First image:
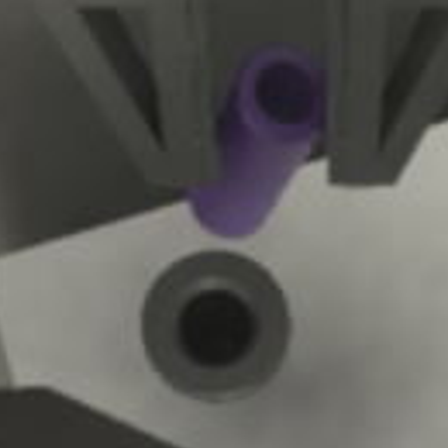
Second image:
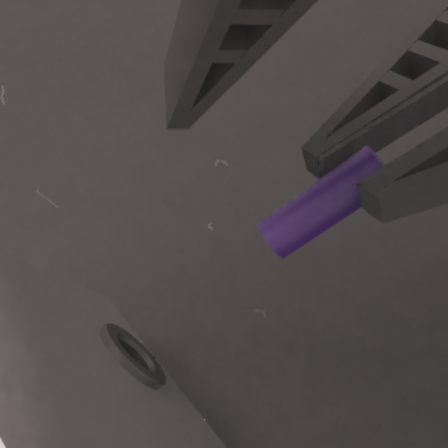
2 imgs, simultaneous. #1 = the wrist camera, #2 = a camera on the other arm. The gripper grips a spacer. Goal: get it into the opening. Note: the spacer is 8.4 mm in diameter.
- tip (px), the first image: [229, 196]
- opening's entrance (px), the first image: [215, 323]
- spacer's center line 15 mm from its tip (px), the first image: [264, 130]
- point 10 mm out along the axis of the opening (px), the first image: [209, 292]
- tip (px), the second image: [270, 240]
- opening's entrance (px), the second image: [136, 352]
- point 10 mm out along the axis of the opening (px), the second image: [169, 319]
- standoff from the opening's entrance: 34.8 mm
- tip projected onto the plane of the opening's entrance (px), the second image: [144, 363]
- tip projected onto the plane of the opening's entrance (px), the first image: [244, 319]

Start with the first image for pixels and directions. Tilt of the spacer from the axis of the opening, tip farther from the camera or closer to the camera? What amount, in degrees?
3.7° farther

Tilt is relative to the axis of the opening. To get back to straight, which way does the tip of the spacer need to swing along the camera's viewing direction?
Toward the camera

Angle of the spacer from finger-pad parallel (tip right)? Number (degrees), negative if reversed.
-14.8

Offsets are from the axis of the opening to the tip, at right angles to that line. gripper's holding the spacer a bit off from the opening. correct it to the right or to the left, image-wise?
to the left

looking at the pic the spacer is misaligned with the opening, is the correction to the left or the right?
to the left
